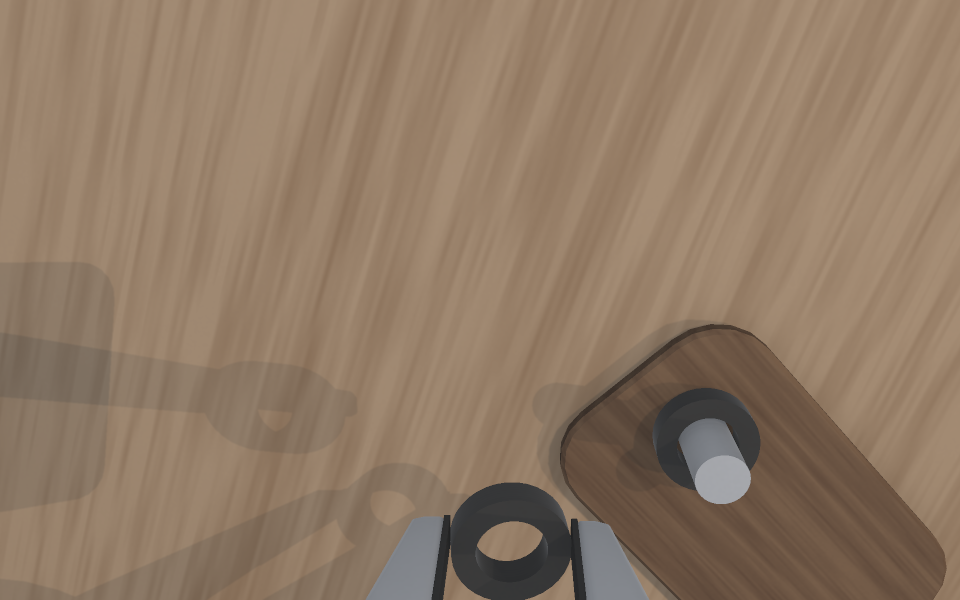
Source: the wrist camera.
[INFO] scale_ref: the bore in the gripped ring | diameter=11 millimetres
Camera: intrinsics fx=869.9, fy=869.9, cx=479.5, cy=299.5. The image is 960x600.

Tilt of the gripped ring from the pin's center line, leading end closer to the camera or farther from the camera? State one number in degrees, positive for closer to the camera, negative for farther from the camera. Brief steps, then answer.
If it were straight, the gripped ring would be seen about 33° from end-on
It's seen about 36° from end-on
Its back end leans 36 - 33 = 3° farther from the camera, so its leading end points closer to the camera
Answer: 3

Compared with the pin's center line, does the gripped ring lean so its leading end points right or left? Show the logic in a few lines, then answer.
Leading end at [508, 531]
10 mm back along its center line: [515, 572]
If it were straight, that would be at [507, 570]
The difference has a component of 7.1 px right
At about 6.8 px/mm, that's 7.1 / 6.8 = 1.0 mm
Its back end leans asin(1.0 / 10) = 6° that way, so its leading end points left
Answer: Left
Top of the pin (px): [722, 480]
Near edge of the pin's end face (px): [719, 455]
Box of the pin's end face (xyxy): [694, 455, 750, 504]
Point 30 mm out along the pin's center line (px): [772, 595]
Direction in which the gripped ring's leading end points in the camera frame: [-0.07, -0.35, 0.93]
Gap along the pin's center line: 11.2 mm
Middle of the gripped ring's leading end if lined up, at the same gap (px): [738, 517]
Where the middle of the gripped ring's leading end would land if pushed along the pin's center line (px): [509, 494]
